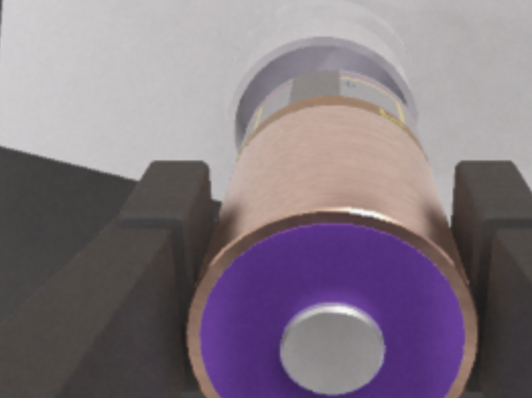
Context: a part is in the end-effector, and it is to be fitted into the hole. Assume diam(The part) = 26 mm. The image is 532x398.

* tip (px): (332, 159)
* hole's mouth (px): (322, 135)
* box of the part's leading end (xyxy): [242, 69, 421, 240]
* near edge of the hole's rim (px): (320, 45)
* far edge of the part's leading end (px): (333, 241)
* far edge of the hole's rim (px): (324, 216)
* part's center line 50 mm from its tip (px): (332, 345)
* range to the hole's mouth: 12.6 cm
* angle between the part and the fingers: 0 degrees
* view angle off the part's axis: 19 degrees
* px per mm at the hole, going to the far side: 6.1
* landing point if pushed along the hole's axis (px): (331, 134)
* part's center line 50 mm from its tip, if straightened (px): (339, 355)
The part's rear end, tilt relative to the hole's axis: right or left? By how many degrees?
left, 1 degree
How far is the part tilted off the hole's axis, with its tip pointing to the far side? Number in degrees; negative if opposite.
+1
